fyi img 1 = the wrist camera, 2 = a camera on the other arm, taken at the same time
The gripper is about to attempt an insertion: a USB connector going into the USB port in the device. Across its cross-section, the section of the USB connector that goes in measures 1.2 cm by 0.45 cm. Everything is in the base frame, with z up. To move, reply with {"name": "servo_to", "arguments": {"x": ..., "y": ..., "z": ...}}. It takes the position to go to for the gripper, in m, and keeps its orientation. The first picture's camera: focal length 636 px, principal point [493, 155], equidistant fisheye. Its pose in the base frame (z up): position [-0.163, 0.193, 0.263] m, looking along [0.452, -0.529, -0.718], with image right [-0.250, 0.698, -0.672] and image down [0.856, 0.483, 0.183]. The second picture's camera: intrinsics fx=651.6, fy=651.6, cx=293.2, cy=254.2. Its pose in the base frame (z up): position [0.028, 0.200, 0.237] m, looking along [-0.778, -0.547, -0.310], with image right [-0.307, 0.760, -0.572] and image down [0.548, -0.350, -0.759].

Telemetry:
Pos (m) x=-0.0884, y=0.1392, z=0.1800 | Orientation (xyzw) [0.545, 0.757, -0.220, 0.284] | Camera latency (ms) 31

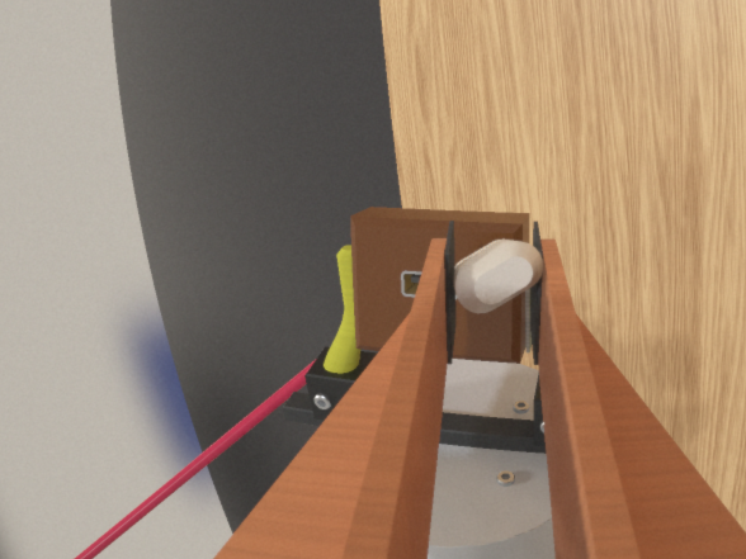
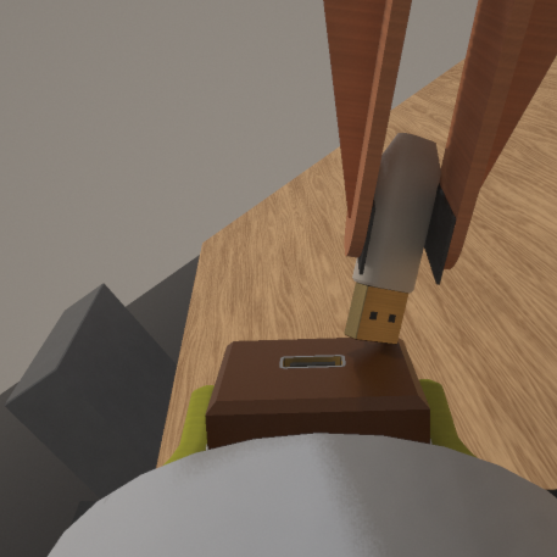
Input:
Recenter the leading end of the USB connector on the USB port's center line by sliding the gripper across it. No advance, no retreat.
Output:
{"name": "servo_to", "arguments": {"x": -0.0788, "y": 0.1318, "z": 0.1877}}
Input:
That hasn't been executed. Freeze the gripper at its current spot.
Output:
{"name": "servo_to", "arguments": {"x": -0.0884, "y": 0.1392, "z": 0.1800}}
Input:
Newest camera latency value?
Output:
31 ms
